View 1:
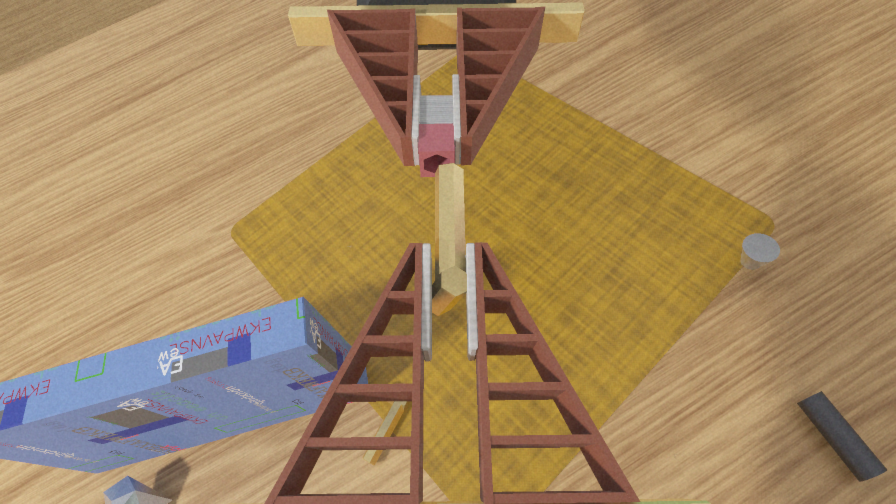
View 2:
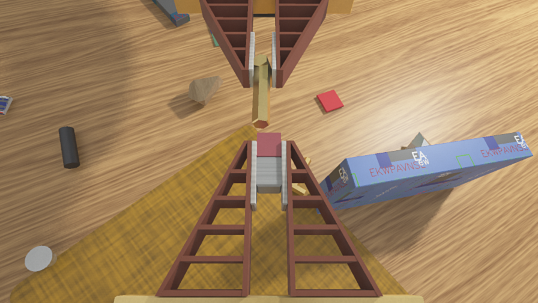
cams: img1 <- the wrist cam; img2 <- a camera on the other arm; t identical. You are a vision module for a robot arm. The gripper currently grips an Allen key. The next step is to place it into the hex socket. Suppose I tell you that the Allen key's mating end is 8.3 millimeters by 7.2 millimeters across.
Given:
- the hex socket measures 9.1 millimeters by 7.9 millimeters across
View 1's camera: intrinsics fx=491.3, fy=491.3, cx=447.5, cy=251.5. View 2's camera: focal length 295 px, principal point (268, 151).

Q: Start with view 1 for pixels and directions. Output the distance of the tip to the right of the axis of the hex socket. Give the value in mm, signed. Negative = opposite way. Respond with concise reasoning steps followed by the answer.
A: Tip at (449, 169), hex socket at (436, 164)
Gap along the axis ≈ 5.2 mm
Pushed straight in, it lands at (448, 156)
Its miss has a component of 12.0 px to the right
Scale that way ≈ 3.36 px/mm
Offset = 12.0 / 3.36 = 3.6 mm
Answer: 3.6
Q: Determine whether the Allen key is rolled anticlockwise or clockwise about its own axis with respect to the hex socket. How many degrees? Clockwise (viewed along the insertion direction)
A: clockwise, 17 degrees
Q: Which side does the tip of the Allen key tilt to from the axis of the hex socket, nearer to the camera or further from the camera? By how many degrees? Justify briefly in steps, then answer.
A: If it were straight, the Allen key would be seen about 50° from end-on
It's seen about 56° from end-on
Its rear end leans 56 - 50 = 6° further from the camera, so its tip points nearer to the camera
Answer: nearer, 6 degrees
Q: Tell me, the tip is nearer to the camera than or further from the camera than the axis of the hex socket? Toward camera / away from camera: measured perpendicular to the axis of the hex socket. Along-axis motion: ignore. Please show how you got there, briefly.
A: View 1: tip at (449, 169), hex socket at (436, 164)
View 2: tip at (260, 124), hex socket at (269, 138)
Let g be the gap along the axis, d the offset away from view 1's camera, and s the offset to the right in view 1
s ≈ 3.6 mm
In view 1 it looks 1.5 mm out along the axis: 0.76 g + 0.66 d - 0.01 s = 1.5
In view 2 it looks 6.3 mm out along the axis: 0.9 g - 0.44 d = 6.3
Solving: g = 5.2 mm, d = -3.7 mm
Answer: nearer
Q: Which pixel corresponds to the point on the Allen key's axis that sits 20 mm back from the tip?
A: (449, 231)
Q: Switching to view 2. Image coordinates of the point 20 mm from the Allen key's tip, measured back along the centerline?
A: (261, 90)
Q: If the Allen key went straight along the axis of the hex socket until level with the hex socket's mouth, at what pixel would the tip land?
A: (260, 134)
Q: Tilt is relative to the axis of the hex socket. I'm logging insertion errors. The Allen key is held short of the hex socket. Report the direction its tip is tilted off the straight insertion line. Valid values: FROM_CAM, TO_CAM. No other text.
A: TO_CAM
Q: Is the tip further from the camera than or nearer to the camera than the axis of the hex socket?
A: nearer
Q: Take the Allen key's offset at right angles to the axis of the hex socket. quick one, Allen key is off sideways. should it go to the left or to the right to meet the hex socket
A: to the right
